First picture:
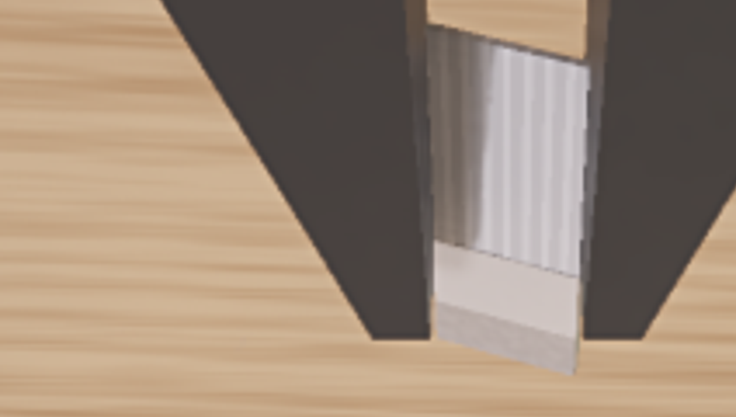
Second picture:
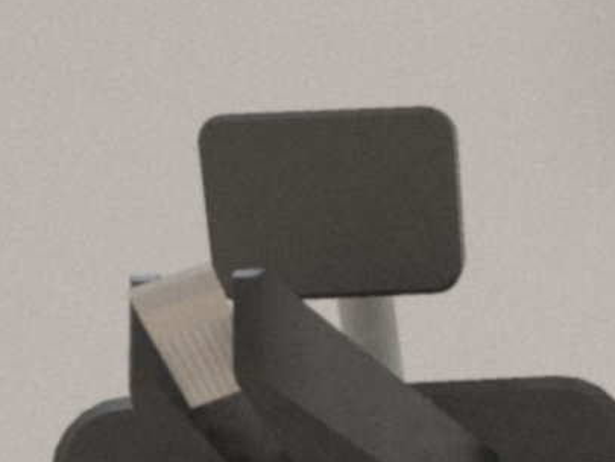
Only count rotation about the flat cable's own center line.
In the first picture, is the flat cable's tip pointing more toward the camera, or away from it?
Away
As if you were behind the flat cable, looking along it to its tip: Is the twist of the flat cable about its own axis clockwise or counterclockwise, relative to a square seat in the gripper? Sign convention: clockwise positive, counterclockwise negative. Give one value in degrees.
20
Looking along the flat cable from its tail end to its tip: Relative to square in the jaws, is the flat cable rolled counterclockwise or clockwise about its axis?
Clockwise
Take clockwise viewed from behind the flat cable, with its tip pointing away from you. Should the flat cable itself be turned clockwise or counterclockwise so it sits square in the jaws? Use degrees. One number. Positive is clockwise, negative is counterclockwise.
-20
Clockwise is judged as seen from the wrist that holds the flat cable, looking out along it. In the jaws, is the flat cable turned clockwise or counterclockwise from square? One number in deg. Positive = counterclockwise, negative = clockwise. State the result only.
-20
